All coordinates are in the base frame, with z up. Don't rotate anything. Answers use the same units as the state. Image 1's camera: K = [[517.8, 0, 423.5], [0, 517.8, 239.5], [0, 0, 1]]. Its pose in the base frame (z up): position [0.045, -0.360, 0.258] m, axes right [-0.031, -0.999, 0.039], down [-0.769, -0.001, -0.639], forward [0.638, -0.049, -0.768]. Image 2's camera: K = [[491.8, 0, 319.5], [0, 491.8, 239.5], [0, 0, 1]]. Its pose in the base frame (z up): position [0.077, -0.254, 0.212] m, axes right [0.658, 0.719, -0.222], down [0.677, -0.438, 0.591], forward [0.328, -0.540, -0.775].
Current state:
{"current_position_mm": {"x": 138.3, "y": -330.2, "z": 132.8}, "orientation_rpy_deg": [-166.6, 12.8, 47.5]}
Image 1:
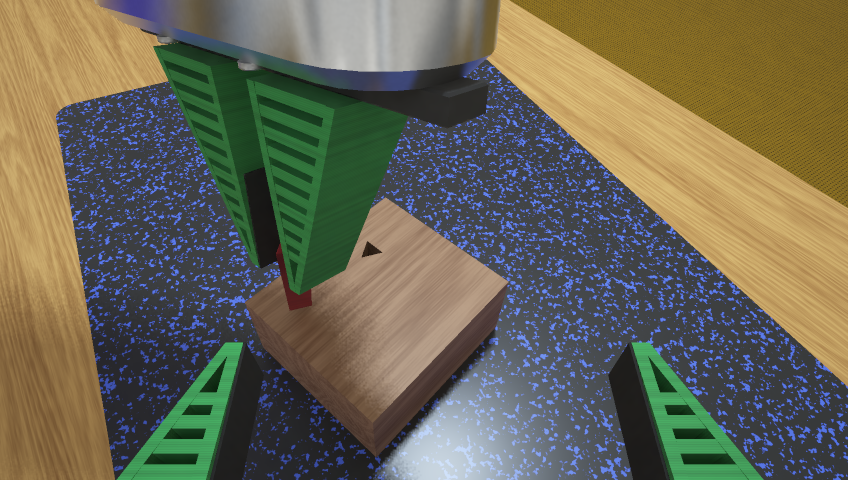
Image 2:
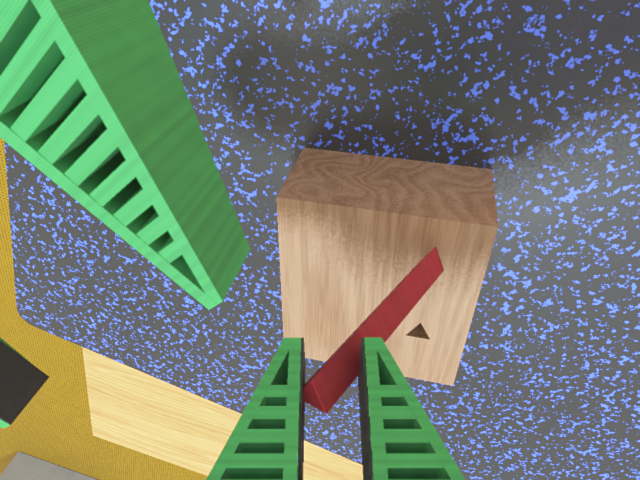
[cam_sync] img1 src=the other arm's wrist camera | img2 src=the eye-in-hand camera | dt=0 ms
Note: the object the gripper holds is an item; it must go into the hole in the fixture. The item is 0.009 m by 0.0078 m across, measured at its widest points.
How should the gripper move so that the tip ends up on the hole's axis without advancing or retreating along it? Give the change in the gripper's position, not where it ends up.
{"x": 29.9, "y": -27.8, "z": 0.0}
